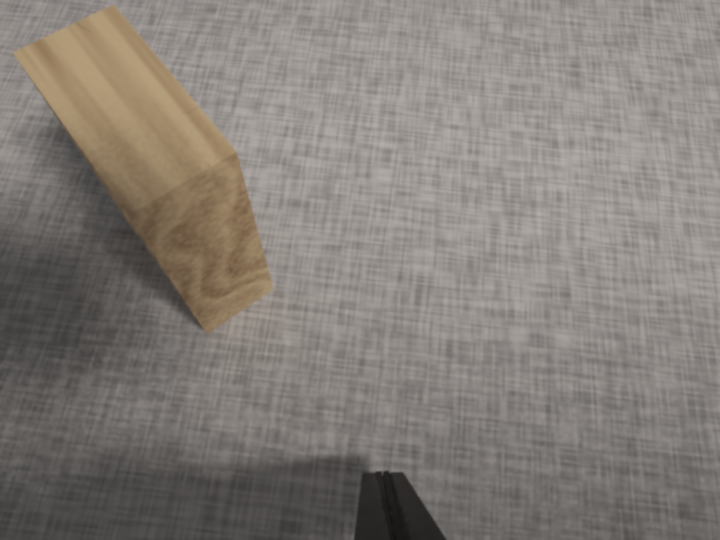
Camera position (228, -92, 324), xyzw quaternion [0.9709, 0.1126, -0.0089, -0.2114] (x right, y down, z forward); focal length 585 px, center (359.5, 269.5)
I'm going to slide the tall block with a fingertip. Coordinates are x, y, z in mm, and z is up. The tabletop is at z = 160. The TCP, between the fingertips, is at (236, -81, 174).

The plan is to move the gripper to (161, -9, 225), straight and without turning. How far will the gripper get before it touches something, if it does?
About 67 mm

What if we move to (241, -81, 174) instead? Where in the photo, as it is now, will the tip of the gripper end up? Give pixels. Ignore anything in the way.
(402, 498)

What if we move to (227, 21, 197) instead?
(432, 99)

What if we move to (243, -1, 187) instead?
(470, 193)
